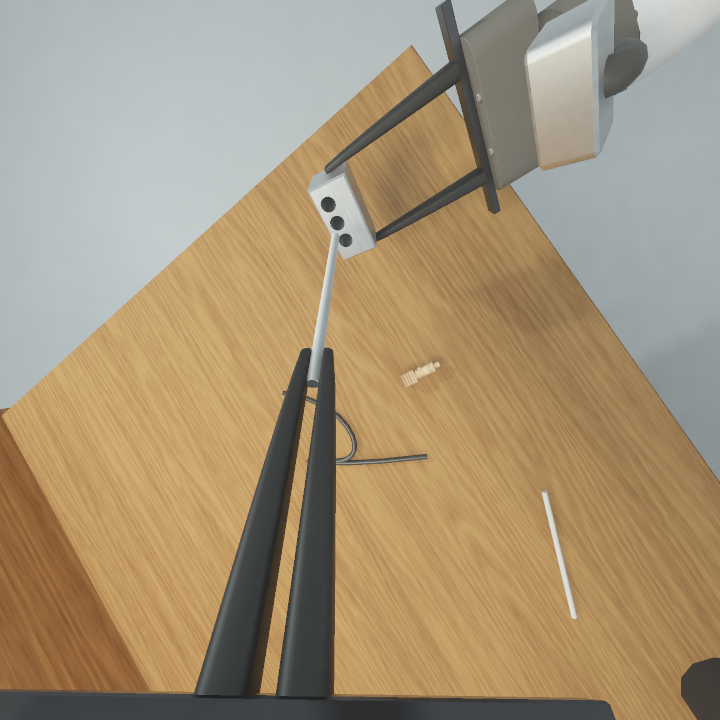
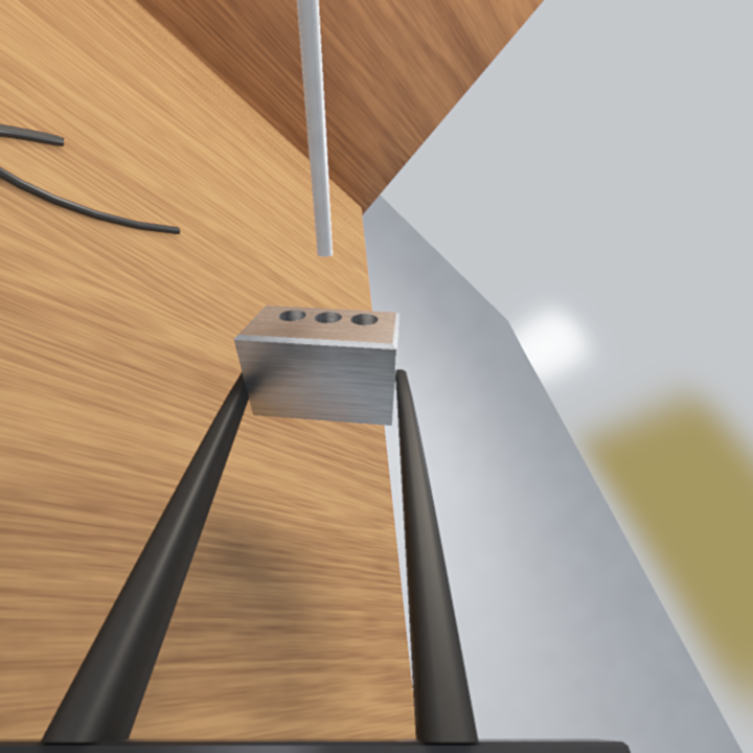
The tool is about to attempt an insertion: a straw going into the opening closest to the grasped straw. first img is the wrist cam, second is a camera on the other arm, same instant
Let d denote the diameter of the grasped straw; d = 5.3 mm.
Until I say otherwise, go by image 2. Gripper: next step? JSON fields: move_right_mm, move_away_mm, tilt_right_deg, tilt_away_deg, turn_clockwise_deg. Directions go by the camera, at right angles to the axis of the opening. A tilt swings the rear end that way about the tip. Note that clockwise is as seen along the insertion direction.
{"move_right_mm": -0.5, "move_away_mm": 0.7, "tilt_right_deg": 0, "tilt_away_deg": 0, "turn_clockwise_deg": 0}
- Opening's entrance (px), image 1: (337, 223)
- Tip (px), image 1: (335, 236)
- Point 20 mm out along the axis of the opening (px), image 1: (335, 234)
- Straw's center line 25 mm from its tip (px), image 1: (332, 253)
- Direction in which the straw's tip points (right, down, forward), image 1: [0.01, -0.71, 0.70]
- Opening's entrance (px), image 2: (328, 317)
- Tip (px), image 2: (324, 254)
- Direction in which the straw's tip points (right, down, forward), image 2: [-0.02, 0.82, 0.57]
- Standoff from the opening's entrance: 24 mm
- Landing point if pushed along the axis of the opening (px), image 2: (329, 318)
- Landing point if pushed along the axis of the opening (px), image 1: (337, 222)
